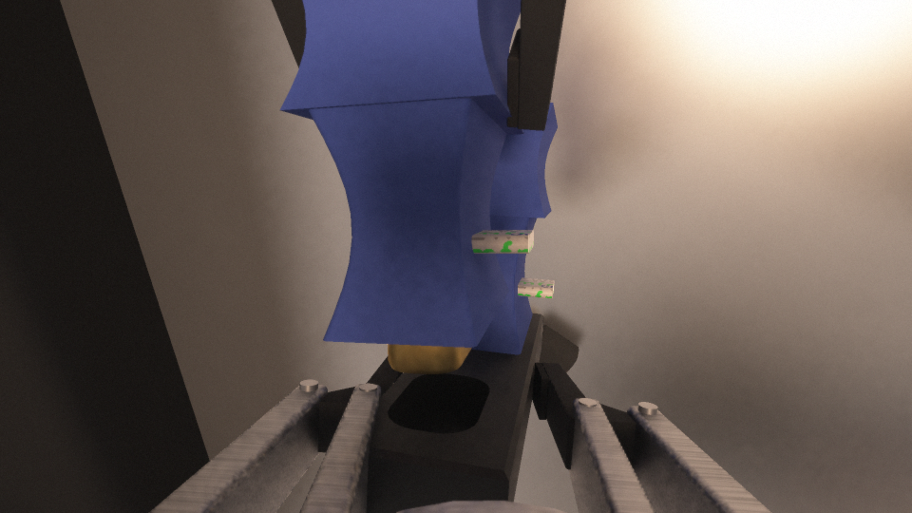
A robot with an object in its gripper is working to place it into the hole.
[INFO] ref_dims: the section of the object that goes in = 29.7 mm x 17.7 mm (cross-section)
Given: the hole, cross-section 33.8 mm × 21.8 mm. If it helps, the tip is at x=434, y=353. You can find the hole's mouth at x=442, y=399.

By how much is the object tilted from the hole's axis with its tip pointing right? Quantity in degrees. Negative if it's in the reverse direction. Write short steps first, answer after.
Tip at x=434, y=353
50 mm back along its center line: x=427, y=151
If it were straight, that would be at x=443, y=151
The difference has a component of 15.6 px left
At about 4.2 px/mm, that's 15.6 / 4.2 = 3.7 mm
Its back end leans asin(3.7 / 50) = 4° that way, so its tip points right
Answer: 4
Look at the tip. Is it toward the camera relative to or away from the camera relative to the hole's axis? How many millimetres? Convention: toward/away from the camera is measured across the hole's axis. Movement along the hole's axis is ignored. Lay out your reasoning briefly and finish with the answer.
Tip at x=434, y=353, hole at x=442, y=399
Gap along the axis ≈ 11.8 mm
Pushed straight in, it lands at x=432, y=397
Its miss has a component of 1.0 px away from the camera
Scale that way ≈ 1.71 px/mm
Offset = 1.0 / 1.71 = 0.6 mm
Answer: 0.6 mm away
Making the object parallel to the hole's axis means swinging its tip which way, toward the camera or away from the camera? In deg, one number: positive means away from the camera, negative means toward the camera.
1
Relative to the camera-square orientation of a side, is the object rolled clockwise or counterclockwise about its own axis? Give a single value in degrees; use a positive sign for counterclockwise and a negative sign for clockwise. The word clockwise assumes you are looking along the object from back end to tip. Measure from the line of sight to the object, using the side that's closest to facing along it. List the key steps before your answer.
Across its tip, its midline runs from x=403, y=352 to x=467, y=355
Square to the camera, that would run from x=401, y=355 to x=468, y=352
So it's rolled about 16° clockwise
Answer: -16
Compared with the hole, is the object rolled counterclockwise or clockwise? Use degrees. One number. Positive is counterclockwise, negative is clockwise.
0
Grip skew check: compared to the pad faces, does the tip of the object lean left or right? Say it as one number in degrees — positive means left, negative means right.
-7
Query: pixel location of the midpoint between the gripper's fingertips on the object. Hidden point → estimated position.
x=431, y=106
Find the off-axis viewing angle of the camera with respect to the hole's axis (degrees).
65
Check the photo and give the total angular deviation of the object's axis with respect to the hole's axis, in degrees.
4
